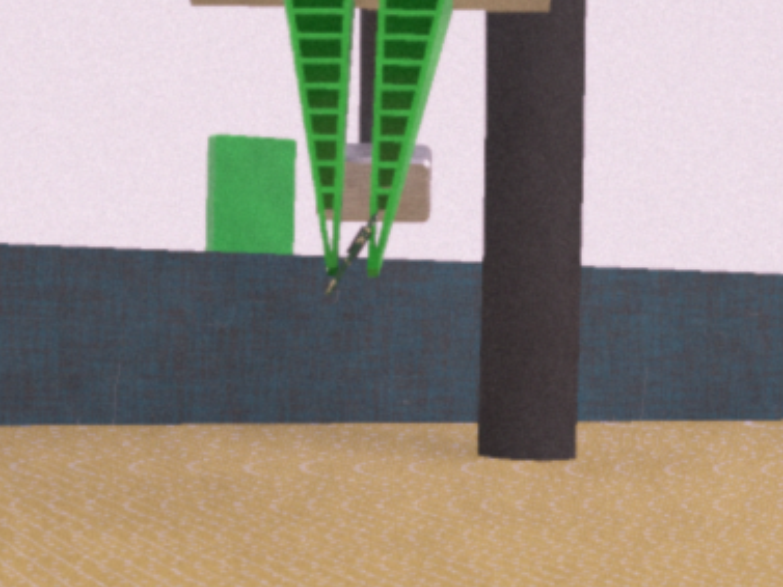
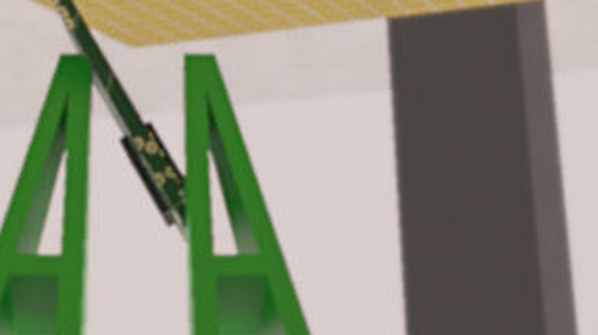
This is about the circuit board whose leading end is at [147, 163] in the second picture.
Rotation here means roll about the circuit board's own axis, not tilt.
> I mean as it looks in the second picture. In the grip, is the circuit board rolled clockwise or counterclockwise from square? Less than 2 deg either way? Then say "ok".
Counterclockwise
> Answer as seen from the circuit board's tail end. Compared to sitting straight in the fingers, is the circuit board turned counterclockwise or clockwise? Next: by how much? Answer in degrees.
30 deg counterclockwise
